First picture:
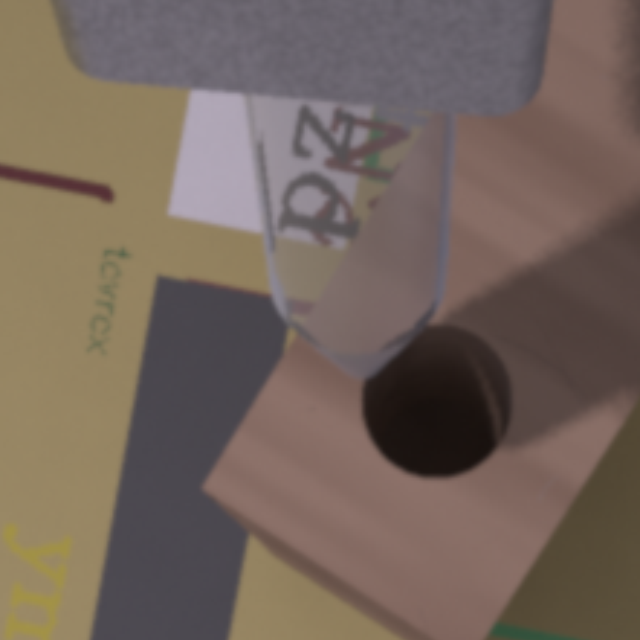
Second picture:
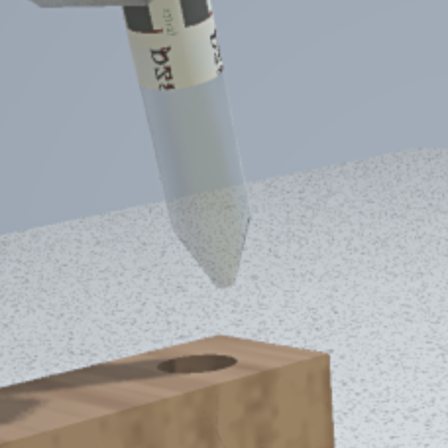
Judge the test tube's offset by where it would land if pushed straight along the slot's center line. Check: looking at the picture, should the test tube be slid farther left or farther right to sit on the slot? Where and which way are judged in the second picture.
Farther left
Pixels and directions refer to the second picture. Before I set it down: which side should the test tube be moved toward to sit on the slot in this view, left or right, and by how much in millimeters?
Left, 5.3 millimeters
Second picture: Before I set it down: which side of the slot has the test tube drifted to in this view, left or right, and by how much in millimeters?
Right, 5.3 millimeters
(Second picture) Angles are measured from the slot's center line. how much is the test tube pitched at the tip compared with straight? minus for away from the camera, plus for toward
-17°
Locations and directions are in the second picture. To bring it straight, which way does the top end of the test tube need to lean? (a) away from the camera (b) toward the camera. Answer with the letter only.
a
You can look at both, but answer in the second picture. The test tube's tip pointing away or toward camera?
away
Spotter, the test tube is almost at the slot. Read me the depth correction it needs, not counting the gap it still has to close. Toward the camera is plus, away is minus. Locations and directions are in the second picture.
-2.2 mm
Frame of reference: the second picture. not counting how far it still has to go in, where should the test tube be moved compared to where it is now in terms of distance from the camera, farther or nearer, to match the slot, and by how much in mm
farther, 2.2 mm
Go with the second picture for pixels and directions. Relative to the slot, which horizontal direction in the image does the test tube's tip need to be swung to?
Left
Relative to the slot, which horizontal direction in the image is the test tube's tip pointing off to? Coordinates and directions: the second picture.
Right
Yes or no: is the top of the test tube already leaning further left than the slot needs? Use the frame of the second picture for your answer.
yes
